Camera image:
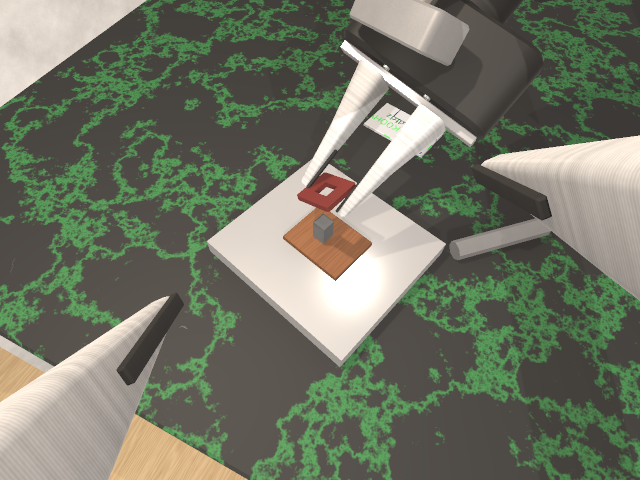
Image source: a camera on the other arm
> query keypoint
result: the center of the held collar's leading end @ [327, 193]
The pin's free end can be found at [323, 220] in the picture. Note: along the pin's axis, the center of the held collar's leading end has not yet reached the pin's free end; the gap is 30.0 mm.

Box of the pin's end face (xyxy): [316, 214, 330, 225]
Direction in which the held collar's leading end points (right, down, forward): [0.23, 0.71, 0.66]
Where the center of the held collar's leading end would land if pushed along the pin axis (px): [325, 218]
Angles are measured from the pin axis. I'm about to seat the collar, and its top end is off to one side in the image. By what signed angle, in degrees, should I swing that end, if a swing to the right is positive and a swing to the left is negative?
15°
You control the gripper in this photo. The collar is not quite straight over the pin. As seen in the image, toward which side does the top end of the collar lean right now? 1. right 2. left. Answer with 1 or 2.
2
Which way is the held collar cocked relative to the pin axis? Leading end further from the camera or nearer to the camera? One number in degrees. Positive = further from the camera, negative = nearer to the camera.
-13
